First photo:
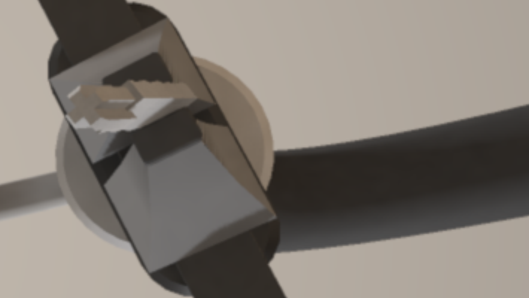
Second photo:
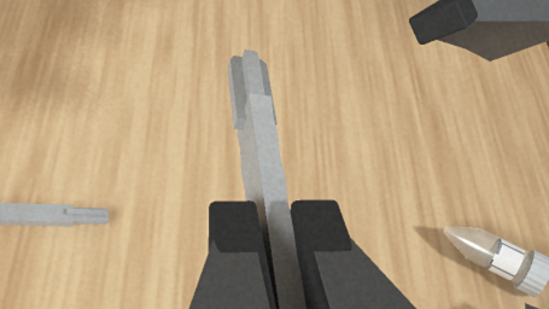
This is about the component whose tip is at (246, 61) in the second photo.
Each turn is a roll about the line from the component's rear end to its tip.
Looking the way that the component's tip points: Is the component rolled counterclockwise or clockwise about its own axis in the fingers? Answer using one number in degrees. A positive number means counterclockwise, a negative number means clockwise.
-10.5
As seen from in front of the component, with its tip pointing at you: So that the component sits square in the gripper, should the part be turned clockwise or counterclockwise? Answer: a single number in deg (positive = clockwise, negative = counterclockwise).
10.5
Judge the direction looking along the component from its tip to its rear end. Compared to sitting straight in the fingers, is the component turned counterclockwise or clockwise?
Counterclockwise
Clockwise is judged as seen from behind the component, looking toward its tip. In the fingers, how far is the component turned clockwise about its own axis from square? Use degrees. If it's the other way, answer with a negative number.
10.5
